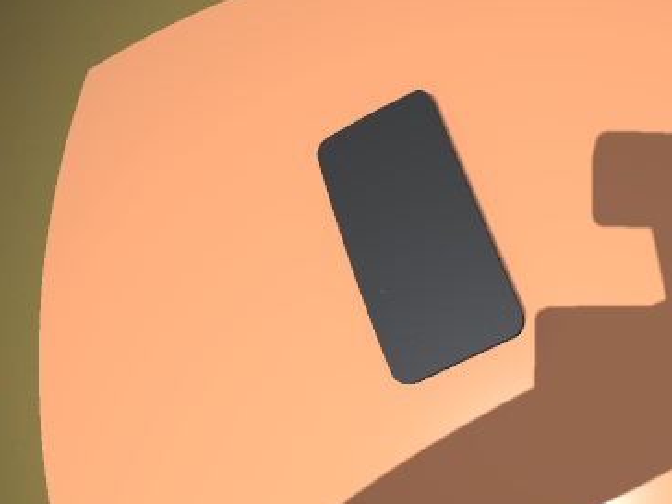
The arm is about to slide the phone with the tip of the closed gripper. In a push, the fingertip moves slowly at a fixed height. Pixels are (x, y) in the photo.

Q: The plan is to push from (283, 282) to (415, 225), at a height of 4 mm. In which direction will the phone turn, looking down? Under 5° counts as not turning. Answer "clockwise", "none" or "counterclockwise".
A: none
